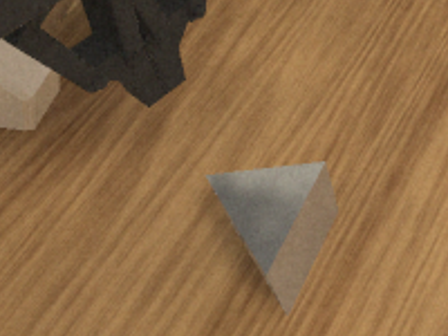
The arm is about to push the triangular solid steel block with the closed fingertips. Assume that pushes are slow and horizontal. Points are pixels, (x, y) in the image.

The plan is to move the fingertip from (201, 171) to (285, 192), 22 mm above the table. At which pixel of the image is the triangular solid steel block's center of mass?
(276, 226)

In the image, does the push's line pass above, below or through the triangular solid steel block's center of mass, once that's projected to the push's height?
Above it

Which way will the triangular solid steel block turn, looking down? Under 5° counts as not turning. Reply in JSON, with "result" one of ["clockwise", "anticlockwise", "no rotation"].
{"result": "clockwise"}
